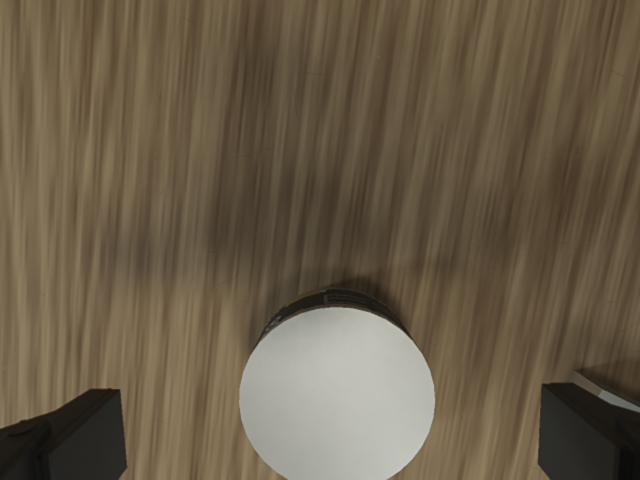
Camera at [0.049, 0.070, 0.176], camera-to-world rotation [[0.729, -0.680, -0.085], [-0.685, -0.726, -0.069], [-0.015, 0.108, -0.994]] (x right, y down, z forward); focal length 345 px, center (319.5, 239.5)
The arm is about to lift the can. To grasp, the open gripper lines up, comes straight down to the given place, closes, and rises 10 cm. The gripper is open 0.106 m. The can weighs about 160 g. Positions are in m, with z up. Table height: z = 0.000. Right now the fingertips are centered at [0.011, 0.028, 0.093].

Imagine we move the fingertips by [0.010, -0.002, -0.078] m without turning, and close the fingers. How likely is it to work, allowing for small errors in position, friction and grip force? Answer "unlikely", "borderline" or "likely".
borderline
